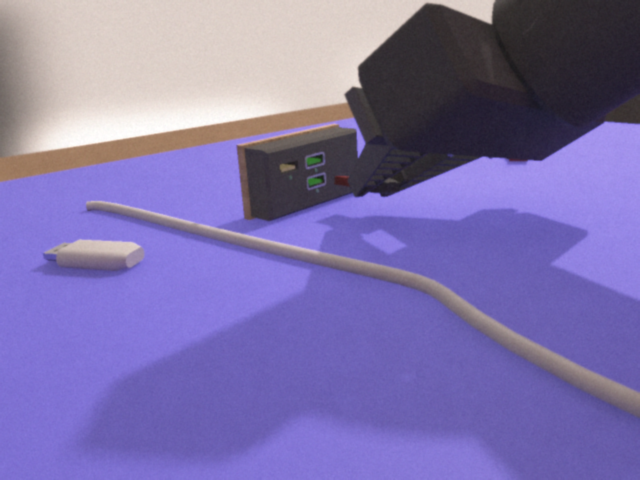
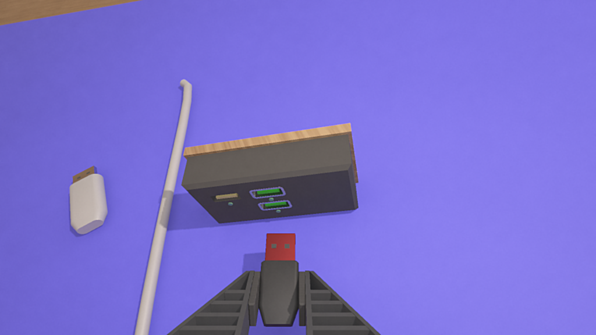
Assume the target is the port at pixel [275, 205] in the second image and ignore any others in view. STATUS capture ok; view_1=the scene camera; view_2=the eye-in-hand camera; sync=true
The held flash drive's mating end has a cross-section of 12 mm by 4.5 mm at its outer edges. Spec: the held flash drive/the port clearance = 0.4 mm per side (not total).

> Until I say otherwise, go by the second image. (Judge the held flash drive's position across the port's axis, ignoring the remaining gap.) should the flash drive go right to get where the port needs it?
no
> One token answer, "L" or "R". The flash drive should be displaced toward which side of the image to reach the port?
L
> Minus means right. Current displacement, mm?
-3.1 mm
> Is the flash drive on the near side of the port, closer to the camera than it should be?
Yes
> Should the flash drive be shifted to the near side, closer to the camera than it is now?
No
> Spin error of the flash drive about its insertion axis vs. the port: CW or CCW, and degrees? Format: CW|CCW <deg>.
CW 12.7
